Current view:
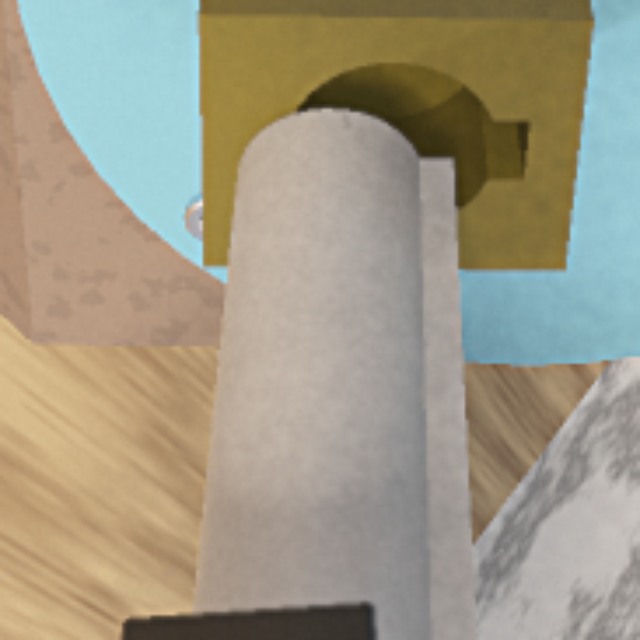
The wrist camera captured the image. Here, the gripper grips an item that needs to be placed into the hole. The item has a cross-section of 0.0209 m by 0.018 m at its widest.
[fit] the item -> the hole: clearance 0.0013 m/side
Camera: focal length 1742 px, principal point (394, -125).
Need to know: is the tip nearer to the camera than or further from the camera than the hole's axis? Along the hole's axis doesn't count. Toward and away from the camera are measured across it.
Further

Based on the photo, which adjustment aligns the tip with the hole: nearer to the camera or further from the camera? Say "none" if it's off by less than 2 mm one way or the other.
Nearer

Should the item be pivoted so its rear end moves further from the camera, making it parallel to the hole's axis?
No

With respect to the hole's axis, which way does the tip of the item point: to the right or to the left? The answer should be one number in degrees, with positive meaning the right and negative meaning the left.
1.4

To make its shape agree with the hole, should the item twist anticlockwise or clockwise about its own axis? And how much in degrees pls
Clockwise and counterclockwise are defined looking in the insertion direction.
Clockwise, 4.5°

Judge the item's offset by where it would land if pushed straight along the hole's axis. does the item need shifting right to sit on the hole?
yes

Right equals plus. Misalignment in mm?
-5.9 mm

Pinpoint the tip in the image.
(330, 180)

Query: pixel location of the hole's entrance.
(391, 149)

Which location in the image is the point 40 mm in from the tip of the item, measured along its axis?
(317, 535)

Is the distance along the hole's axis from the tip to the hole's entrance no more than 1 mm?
Yes

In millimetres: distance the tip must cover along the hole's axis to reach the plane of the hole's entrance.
0.6 mm

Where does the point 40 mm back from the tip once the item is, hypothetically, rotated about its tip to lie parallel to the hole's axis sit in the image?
(329, 519)

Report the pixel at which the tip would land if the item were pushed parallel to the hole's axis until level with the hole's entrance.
(330, 176)
